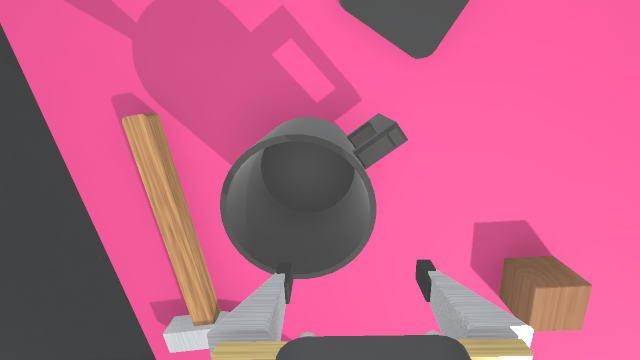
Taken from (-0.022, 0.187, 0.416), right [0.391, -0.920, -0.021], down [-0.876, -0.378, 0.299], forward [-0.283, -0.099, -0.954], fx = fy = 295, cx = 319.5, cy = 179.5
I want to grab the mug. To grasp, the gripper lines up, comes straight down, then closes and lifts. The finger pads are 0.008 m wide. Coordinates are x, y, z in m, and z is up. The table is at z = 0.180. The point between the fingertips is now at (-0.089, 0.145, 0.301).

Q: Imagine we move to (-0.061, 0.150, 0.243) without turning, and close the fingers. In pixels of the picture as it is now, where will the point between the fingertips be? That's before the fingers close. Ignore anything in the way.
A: (356, 174)

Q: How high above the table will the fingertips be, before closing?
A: 0.063 m

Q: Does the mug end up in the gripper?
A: Yes

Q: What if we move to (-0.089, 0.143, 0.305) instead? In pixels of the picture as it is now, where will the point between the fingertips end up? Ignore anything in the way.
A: (357, 277)

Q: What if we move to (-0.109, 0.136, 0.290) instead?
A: (350, 293)
